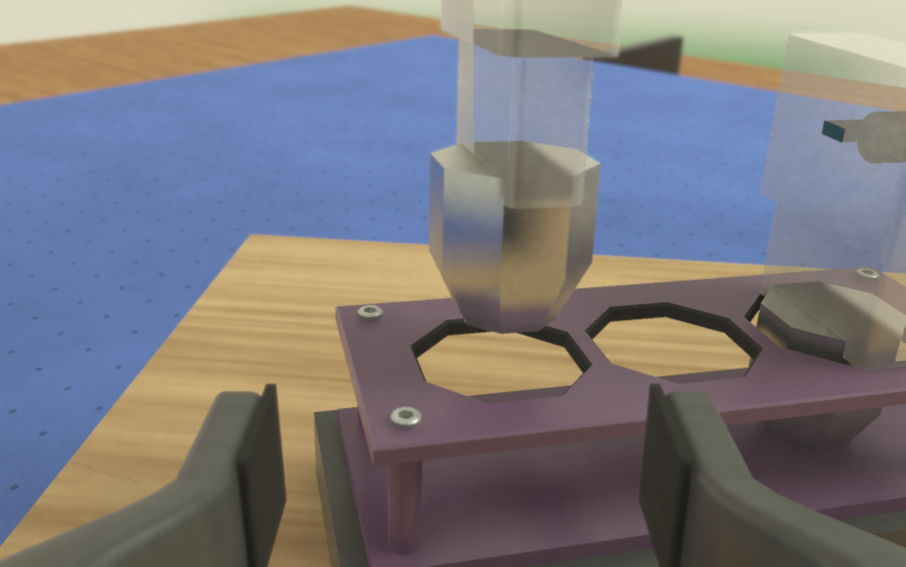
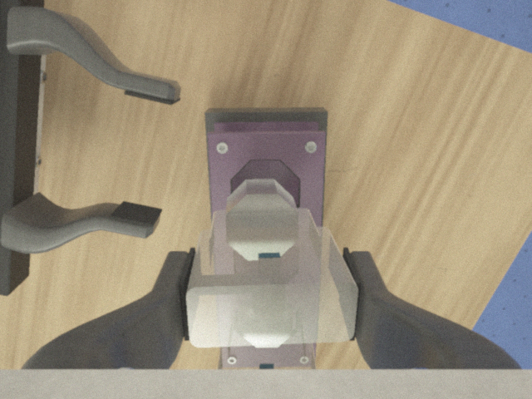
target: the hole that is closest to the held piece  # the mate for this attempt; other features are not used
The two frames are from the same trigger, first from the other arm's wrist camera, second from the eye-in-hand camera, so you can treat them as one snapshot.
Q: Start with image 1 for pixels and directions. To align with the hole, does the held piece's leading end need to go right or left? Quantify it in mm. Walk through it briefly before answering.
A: Leading end at [506, 314], hole at [500, 355]
Gap along the axis ≈ 8.7 mm
Pushed straight in, it lands at [503, 362]
Its miss has a component of 3.7 px right
Scale that way ≈ 6.2 px/mm
Offset = 3.7 / 6.2 = 0.6 mm
Answer: left, 0.6 mm
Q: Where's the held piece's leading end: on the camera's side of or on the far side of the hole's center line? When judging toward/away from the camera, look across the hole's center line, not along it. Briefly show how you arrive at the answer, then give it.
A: Image 1: leading end at [506, 314], hole at [500, 355]
Image 2: leading end at [258, 200], hole at [265, 193]
Let g be the gap along the axis, d the offset away from image 1's camera, and s the offset to the right in image 1
s ≈ 0.6 mm
In image 1 it looks 6.4 mm out along the axis: 0.87 g + 0.48 d = 6.4
In image 2 it looks -2.5 mm across the axis (right is positive): 0.95 d - 0.3 s = -2.5
Solving: g = 8.7 mm, d = -2.4 mm
Answer: camera's side
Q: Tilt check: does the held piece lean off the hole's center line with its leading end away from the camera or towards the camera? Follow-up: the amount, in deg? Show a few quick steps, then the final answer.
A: Leading end at [506, 314]
30 mm back along its center line: [516, 122]
If it were straight, that would be at [518, 125]
The difference has a component of 3.1 px away from the camera
At about 1.73 px/mm, that's 3.1 / 1.73 = 1.8 mm
Its rear end leans asin(1.8 / 30) = 3° that way, so its leading end points towards the camera
Answer: towards, 3 degrees
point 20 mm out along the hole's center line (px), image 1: [507, 240]
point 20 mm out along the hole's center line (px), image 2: [265, 212]
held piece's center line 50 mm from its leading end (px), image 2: [267, 268]
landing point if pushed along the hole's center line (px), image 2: [259, 193]
